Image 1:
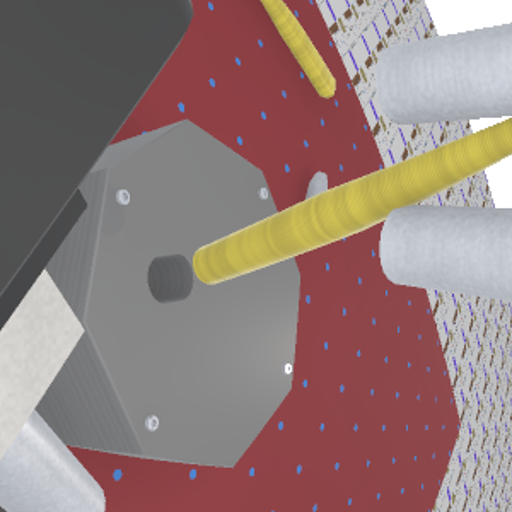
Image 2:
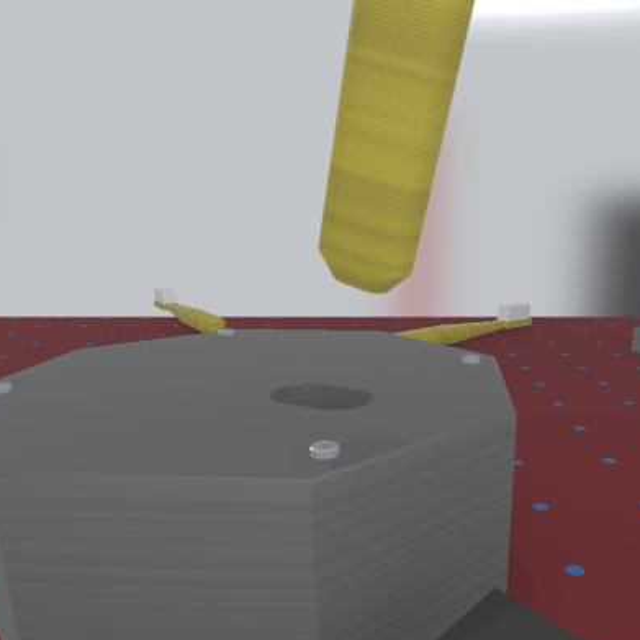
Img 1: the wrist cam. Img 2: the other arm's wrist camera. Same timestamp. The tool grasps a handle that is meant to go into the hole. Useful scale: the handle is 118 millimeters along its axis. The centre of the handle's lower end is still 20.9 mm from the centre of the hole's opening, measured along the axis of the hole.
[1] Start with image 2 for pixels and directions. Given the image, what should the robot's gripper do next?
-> Swing the handle's tail end 10° left and 16° away from the camera, pivoting on its leading end. Twist it 5° clockwise, as seen from its tail end. Shift the handle 7.1 mm left and 6.8 mm away from the camera. Then slide it straight in.
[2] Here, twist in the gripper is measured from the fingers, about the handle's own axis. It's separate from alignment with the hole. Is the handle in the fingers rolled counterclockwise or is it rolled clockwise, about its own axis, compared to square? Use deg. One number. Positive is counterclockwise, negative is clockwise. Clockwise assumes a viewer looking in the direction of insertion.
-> 8
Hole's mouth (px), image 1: [171, 278]
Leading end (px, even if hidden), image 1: [210, 265]
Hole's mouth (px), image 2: [321, 396]
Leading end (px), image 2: [361, 282]
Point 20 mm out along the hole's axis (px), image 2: [317, 283]
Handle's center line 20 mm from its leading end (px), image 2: [385, 154]
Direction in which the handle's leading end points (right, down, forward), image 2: [-0.22, 0.84, 0.50]
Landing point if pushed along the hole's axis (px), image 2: [363, 406]
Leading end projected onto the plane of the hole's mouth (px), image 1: [147, 274]
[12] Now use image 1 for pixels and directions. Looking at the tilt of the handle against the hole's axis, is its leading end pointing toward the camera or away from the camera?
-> Away
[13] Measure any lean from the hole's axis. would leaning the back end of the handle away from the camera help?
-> yes
